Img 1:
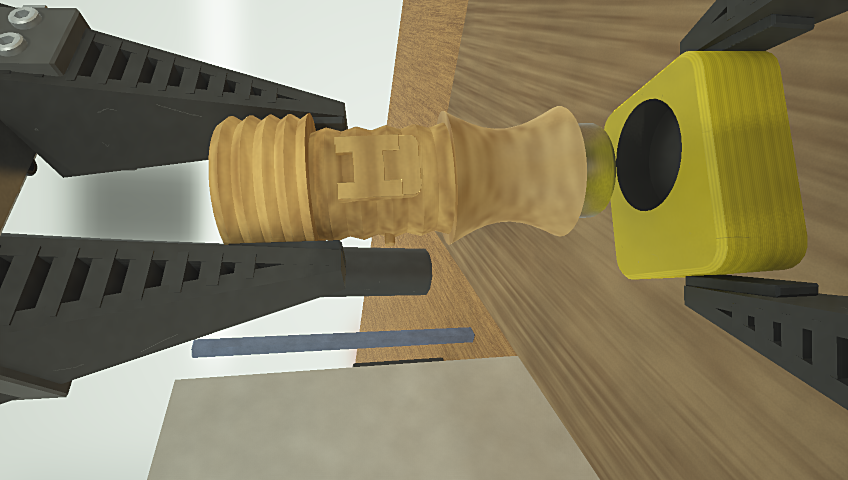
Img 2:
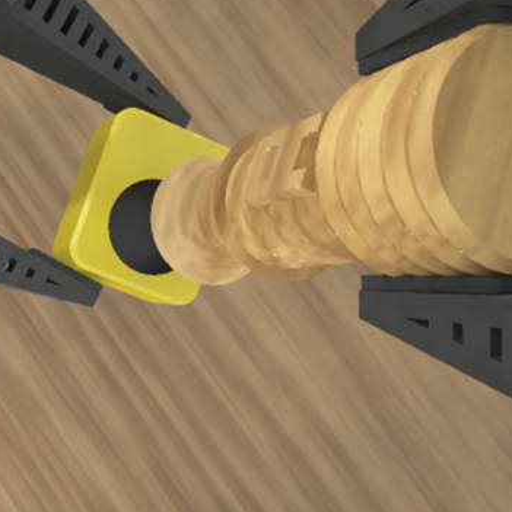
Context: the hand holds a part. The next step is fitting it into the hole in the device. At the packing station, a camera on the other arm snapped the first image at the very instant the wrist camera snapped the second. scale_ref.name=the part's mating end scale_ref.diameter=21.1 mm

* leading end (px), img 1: [591, 170]
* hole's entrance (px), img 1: [644, 156]
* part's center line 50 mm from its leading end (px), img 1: [369, 183]
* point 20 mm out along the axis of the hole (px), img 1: [556, 157]
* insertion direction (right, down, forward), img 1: [1.00, -0.03, 0.09]
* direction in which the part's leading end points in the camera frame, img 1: [0.99, -0.07, 0.11]
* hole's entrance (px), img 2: [154, 227]
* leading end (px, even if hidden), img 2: [192, 224]
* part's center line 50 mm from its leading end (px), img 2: [353, 187]
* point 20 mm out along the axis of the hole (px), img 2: [195, 221]
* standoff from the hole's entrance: 10.1 mm
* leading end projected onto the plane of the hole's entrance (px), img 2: [172, 227]
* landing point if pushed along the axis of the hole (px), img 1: [634, 169]
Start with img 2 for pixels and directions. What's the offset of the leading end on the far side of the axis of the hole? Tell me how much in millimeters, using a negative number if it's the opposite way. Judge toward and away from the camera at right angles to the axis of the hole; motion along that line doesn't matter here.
+4.8
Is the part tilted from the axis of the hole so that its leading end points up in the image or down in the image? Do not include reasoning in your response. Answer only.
down
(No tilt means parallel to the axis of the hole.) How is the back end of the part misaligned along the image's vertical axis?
Tilted up
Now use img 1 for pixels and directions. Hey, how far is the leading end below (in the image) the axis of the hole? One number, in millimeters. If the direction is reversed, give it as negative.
+3.0
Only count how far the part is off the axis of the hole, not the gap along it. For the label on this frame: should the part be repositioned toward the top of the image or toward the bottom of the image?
Top
